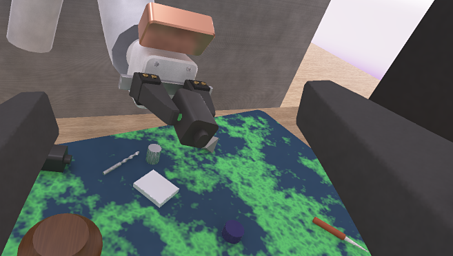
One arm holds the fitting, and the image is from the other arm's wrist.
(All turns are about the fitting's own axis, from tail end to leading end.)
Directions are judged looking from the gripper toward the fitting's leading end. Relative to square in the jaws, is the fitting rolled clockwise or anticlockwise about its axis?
Anticlockwise

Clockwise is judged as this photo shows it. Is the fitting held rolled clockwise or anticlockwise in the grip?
Clockwise

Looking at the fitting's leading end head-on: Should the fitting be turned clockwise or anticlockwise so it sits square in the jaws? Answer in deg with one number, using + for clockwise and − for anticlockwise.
-10

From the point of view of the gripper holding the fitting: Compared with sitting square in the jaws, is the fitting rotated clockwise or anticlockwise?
Anticlockwise

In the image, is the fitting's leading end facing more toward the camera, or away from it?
Toward
